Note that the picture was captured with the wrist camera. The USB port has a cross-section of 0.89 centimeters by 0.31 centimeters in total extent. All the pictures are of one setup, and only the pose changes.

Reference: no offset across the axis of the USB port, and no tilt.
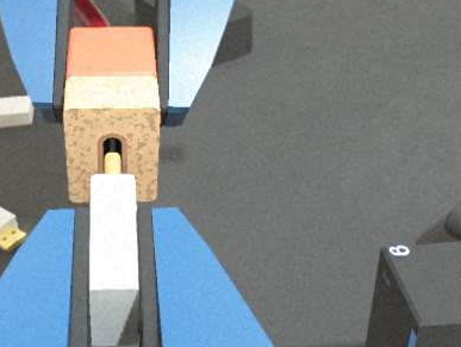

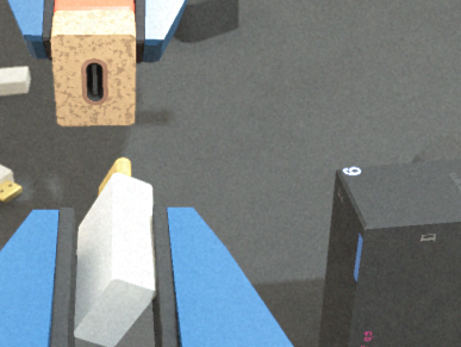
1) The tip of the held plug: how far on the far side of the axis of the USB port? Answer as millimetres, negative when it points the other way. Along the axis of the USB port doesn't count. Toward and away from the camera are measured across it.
1

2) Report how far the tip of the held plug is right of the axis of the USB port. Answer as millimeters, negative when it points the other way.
3

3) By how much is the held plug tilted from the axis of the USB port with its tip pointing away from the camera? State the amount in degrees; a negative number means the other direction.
4

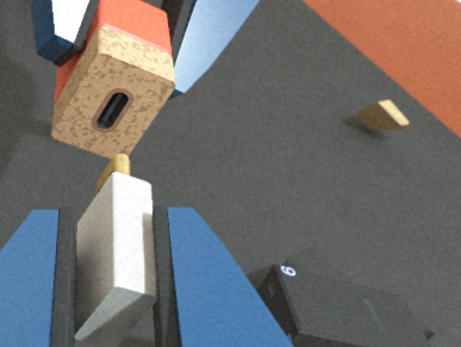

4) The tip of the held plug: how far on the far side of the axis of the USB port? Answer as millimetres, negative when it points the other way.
0

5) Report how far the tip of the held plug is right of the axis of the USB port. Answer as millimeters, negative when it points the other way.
0

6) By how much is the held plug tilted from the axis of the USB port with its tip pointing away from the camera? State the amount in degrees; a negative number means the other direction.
0

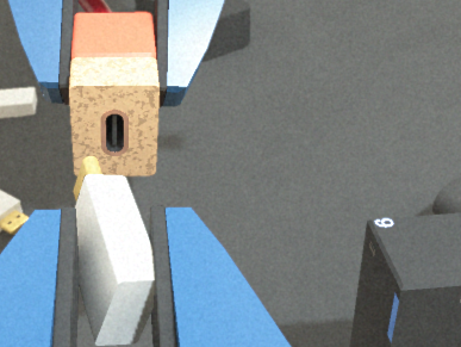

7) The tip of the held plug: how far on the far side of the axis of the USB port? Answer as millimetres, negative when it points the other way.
-1

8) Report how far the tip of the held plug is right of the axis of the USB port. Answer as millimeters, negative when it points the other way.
-5

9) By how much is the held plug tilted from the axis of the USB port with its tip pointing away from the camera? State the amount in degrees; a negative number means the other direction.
3

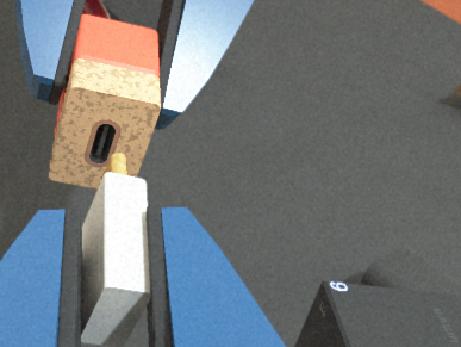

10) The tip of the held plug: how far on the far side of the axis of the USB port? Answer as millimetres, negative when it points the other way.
0

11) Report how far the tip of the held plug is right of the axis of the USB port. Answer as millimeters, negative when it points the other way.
2

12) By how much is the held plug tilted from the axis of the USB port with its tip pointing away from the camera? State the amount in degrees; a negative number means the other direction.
-1

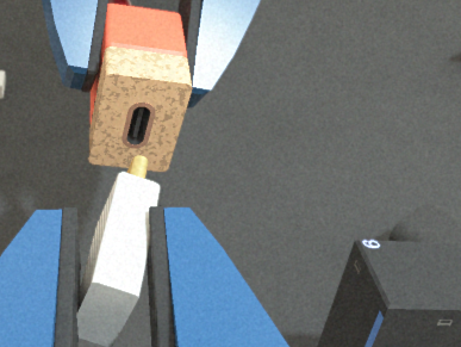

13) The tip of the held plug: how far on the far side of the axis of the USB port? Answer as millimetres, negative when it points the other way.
-2

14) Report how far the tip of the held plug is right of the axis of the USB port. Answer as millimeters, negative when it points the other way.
-1

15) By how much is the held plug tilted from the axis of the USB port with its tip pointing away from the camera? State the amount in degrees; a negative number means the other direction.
2

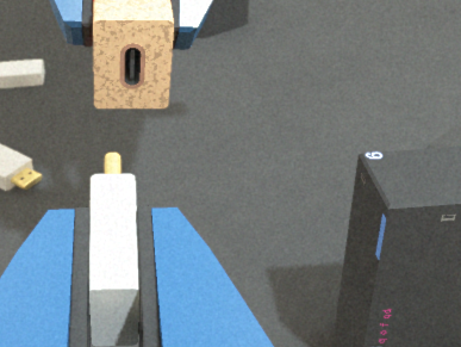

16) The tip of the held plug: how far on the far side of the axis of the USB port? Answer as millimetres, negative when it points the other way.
-1

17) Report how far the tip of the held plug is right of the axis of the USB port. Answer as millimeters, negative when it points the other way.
-4

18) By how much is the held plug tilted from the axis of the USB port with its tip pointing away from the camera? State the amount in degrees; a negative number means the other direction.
0

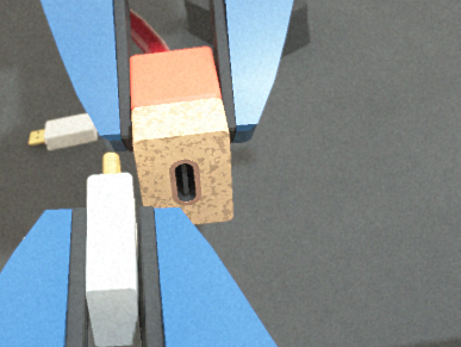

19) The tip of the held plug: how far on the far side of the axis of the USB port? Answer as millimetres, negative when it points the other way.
-4

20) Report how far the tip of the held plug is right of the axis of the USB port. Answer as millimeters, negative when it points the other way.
-12

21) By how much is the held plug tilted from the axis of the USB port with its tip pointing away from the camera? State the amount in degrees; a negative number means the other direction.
0
